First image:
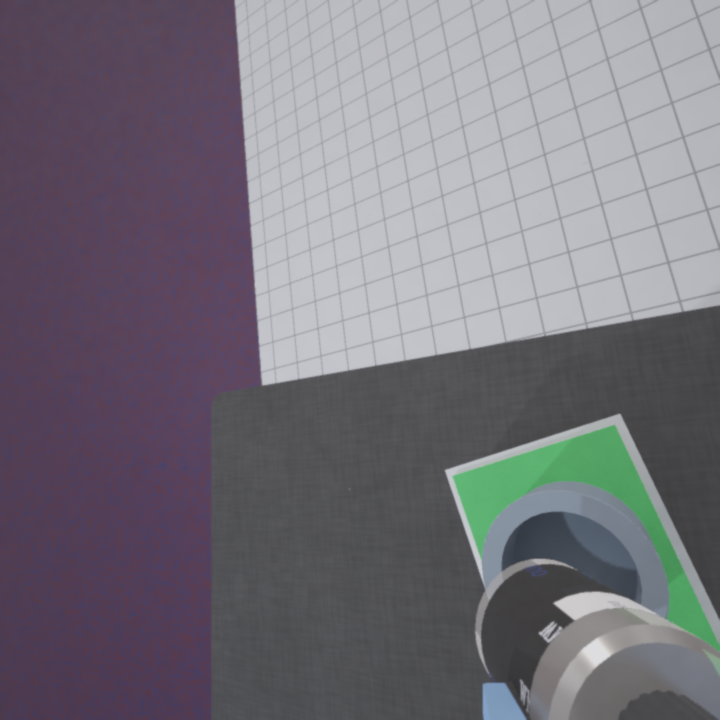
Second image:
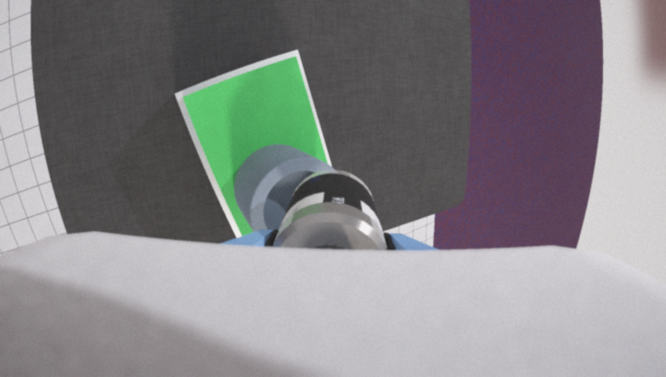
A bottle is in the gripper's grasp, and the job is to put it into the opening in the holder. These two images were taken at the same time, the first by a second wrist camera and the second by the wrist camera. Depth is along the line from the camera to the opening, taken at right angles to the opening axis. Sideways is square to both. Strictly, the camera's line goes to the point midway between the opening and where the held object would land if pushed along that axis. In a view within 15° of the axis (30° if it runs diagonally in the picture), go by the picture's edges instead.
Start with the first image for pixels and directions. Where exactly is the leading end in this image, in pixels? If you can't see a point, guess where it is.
(541, 628)
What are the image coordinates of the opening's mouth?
(566, 577)
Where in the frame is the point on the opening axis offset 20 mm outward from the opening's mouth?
(561, 596)
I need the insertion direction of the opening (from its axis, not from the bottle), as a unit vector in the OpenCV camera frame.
[0.48, 0.14, 0.86]
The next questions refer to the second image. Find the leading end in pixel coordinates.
(332, 208)
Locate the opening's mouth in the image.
(301, 209)
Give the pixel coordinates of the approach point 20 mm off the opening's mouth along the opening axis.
(318, 224)
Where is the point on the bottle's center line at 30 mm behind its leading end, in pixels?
(330, 241)
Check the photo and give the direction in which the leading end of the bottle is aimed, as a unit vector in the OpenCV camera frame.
[0.02, -0.32, 0.95]
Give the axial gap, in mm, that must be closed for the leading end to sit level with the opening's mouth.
23.3 mm
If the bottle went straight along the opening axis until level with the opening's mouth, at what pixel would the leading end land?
(310, 192)
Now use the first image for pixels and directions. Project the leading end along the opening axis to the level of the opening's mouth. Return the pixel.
(551, 601)
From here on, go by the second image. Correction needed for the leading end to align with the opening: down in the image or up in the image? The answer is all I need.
down
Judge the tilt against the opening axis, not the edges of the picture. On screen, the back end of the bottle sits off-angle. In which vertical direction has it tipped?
Down
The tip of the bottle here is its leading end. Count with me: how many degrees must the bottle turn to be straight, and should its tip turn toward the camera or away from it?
22 degrees, toward the camera.
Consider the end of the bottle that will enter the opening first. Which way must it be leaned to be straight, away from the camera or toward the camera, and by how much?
Toward the camera, 22°
